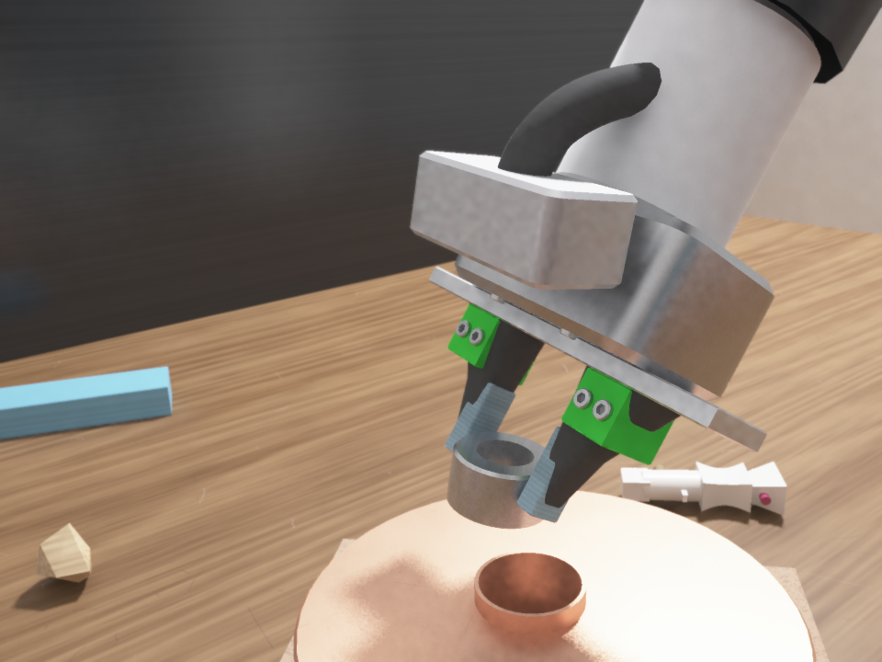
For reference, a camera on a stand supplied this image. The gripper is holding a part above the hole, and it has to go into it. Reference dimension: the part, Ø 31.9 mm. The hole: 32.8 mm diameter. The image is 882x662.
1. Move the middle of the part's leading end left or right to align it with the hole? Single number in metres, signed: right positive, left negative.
+0.0100

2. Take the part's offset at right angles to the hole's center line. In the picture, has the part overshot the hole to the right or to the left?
It has overshot to the left.

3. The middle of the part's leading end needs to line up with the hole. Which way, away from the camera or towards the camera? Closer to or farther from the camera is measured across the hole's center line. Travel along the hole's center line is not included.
towards

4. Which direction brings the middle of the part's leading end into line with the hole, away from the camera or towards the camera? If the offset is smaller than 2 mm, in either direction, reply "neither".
towards

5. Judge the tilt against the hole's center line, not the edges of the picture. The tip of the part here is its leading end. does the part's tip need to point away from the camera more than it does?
yes

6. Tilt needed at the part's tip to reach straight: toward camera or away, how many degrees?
Away, 2°

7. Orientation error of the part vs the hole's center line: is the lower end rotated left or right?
left

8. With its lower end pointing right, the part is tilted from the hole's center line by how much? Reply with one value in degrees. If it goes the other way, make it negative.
-9

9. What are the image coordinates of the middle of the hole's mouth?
(529, 581)

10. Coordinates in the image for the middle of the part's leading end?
(497, 501)

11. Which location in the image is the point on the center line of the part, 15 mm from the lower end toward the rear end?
(504, 458)

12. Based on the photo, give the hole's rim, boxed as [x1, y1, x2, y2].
[478, 552, 581, 613]

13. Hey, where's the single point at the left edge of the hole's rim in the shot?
(478, 580)

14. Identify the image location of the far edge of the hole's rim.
(528, 552)

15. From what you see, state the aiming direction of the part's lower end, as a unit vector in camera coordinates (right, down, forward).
[-0.13, 0.95, 0.30]

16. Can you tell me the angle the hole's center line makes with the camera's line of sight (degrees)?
55 degrees

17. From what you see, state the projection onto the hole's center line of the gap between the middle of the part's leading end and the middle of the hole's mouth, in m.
0.0267 m

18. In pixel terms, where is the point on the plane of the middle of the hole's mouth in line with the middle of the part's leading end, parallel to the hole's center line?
(498, 575)

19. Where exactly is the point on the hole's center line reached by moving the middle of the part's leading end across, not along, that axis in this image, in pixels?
(529, 506)

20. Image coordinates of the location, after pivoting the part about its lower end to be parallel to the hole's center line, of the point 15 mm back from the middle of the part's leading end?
(496, 458)
